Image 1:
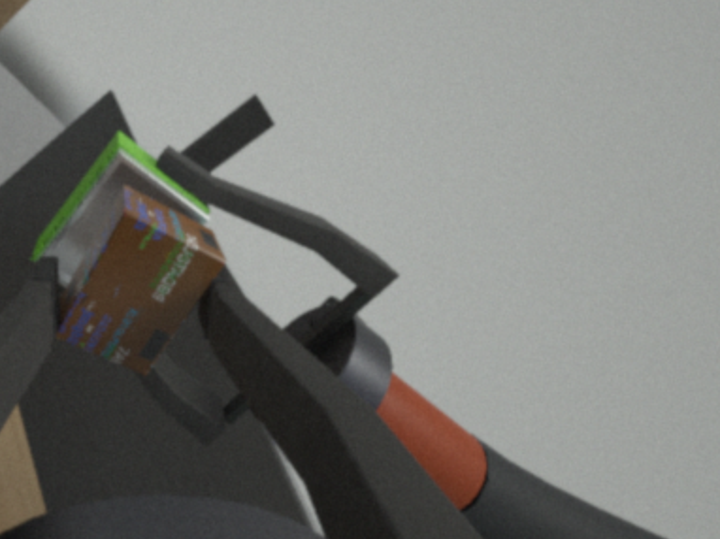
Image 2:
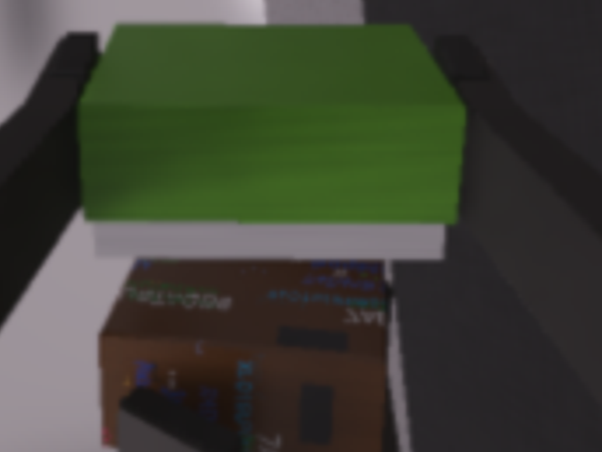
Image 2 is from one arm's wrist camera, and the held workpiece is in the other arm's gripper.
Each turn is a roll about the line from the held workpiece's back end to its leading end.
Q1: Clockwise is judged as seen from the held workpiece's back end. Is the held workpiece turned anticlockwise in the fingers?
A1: No
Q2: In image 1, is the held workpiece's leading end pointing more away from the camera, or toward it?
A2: Away
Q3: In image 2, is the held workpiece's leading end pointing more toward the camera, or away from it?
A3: Toward
